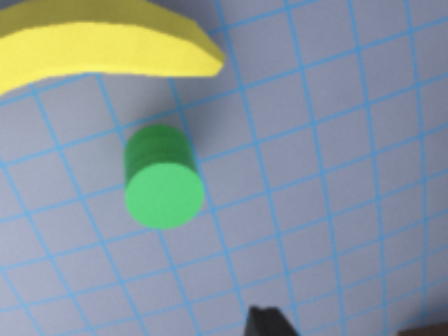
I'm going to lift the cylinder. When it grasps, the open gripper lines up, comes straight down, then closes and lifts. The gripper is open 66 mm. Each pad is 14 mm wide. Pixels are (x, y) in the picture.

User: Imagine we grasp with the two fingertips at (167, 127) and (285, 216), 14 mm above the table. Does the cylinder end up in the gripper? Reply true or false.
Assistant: false
